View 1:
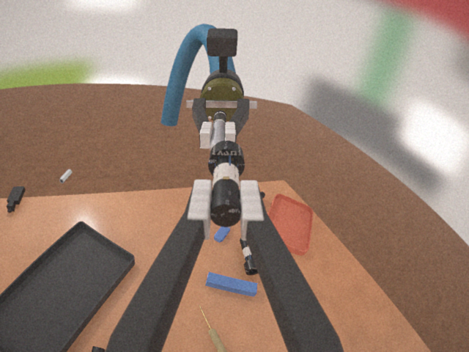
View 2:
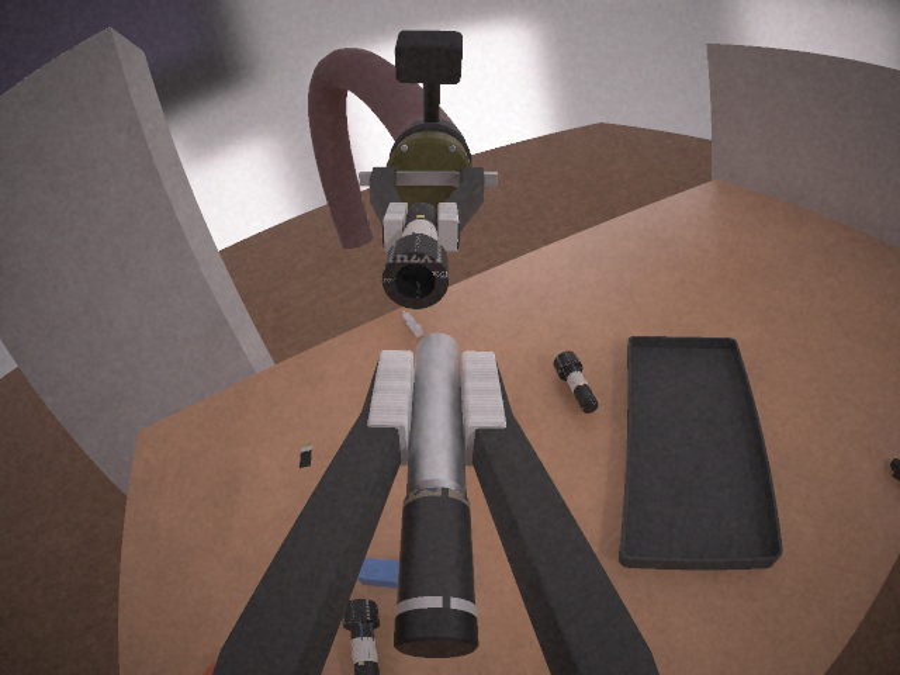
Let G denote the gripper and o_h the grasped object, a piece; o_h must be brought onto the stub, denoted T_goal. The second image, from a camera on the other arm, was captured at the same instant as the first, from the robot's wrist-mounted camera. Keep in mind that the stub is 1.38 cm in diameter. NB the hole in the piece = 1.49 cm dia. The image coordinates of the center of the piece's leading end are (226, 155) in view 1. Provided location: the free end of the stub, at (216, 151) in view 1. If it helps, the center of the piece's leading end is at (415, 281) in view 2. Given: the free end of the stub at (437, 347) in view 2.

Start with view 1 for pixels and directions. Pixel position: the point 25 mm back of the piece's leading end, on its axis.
(226, 173)

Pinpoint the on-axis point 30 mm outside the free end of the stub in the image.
(215, 170)

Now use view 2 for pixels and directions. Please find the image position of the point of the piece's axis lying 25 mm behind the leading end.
(418, 251)

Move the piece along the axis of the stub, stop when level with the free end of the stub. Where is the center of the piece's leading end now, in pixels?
(410, 319)

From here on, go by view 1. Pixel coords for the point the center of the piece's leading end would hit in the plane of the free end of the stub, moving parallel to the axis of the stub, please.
(226, 140)

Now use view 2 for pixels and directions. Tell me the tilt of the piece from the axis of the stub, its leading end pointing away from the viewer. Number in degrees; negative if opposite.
3

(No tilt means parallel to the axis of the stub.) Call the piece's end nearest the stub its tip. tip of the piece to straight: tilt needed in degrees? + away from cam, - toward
-3°

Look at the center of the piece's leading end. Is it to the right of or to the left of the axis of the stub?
left

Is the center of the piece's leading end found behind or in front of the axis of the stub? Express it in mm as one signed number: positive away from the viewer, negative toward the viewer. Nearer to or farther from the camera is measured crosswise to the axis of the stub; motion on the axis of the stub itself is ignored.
-10

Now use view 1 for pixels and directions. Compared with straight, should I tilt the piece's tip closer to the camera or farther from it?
Closer to the camera.

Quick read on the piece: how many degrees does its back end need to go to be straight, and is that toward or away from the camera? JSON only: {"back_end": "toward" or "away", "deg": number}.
{"back_end": "away", "deg": 3}
